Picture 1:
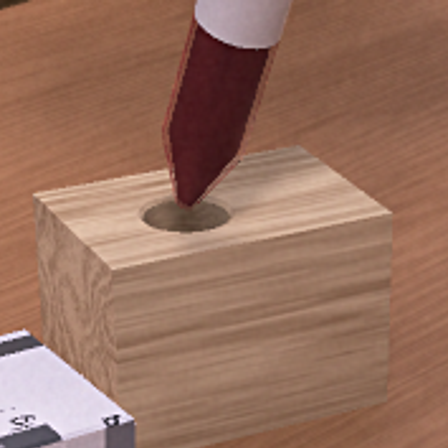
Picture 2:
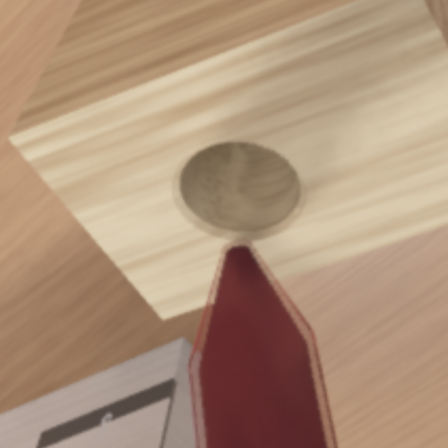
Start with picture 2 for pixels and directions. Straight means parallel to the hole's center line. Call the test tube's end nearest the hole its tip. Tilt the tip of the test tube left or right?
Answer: Right
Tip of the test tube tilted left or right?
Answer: Left
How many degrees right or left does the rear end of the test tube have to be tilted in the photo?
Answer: 17° left.
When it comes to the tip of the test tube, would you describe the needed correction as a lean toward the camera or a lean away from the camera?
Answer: Away
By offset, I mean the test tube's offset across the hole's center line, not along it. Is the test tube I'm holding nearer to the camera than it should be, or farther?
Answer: It's farther than it should be.
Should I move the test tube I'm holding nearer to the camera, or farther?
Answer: I should move it nearer.
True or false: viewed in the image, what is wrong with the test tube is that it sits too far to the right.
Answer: True
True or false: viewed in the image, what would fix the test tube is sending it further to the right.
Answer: False
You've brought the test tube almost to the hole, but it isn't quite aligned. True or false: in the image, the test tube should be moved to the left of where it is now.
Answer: True
